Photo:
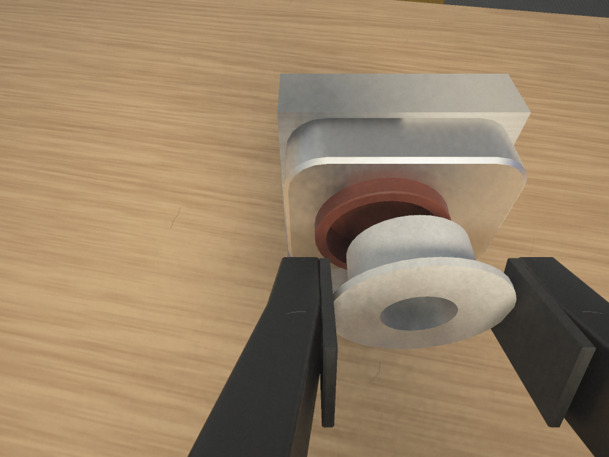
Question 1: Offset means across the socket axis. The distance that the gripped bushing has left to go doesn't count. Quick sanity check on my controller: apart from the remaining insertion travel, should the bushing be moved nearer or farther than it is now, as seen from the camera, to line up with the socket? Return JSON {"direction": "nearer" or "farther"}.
{"direction": "farther"}
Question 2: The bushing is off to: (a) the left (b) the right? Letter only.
b
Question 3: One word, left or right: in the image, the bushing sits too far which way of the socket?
right
